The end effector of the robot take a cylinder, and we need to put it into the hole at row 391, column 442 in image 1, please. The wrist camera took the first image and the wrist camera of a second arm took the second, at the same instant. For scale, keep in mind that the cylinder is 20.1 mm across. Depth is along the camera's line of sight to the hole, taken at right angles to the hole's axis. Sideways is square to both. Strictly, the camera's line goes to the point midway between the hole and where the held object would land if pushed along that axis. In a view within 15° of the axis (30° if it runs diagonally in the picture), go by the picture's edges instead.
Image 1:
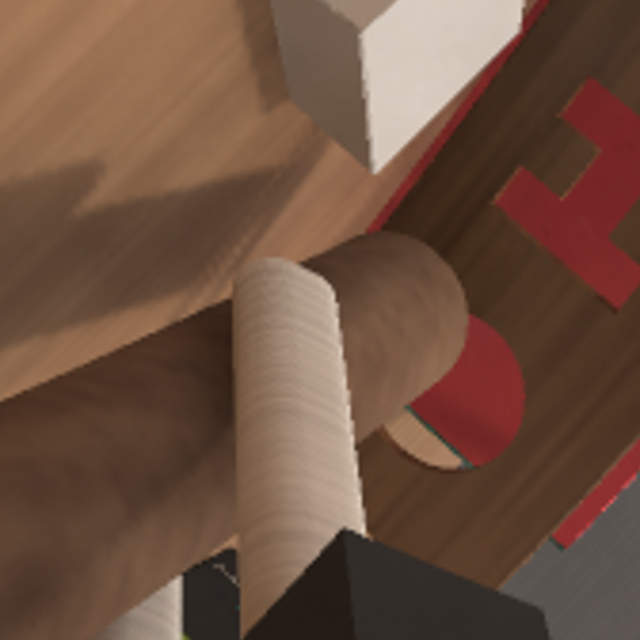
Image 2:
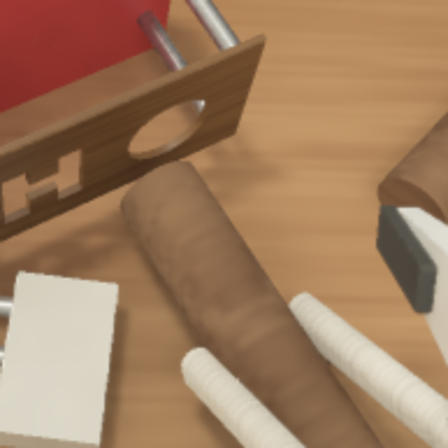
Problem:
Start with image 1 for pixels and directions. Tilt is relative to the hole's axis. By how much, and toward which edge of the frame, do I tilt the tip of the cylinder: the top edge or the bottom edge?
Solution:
3° toward the bottom edge

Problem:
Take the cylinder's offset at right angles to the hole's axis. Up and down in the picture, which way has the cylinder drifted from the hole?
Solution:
Up

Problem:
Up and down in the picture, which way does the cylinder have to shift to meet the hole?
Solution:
Down

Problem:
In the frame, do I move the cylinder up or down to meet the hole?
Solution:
down
